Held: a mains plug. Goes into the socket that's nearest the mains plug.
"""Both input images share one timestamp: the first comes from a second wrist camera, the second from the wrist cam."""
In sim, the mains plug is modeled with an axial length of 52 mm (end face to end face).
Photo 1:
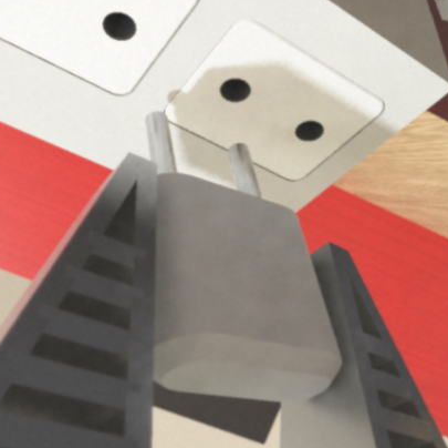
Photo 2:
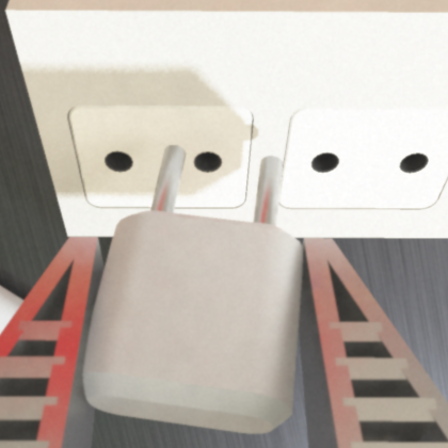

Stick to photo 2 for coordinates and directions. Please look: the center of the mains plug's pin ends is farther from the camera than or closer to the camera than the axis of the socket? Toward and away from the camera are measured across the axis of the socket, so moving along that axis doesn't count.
Closer
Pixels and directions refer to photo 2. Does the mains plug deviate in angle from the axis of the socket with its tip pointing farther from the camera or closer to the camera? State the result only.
Closer
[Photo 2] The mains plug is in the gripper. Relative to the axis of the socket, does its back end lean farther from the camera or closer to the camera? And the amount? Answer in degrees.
6° farther
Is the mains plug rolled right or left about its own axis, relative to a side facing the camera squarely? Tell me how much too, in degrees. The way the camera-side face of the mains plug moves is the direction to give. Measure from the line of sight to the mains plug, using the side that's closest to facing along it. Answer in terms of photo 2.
5° left
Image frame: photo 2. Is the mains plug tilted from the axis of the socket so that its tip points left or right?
Right
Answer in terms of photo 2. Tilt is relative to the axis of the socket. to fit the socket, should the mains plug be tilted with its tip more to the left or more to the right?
left
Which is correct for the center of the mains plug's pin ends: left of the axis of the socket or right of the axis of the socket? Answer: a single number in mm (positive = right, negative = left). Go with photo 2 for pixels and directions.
12.2
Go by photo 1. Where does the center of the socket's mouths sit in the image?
[273, 111]
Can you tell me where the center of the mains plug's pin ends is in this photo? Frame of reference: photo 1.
[198, 134]
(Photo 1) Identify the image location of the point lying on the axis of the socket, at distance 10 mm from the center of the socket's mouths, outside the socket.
[275, 147]
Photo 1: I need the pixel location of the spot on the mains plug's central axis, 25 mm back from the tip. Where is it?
[220, 236]
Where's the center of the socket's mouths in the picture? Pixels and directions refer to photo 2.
[163, 162]
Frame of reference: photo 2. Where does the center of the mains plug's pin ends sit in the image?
[223, 155]
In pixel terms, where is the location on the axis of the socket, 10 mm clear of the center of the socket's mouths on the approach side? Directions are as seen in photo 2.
[161, 196]
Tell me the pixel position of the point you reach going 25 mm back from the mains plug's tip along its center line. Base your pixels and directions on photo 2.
[205, 264]
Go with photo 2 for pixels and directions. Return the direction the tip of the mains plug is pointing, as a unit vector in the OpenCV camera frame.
[0.15, -0.85, 0.50]
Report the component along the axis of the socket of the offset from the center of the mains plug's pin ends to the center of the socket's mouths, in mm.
6.8
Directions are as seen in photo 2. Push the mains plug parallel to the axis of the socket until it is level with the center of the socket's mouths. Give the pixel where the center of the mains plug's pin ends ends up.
[222, 132]
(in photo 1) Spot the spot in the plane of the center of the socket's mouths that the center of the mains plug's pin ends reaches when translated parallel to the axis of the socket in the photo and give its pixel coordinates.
[199, 110]
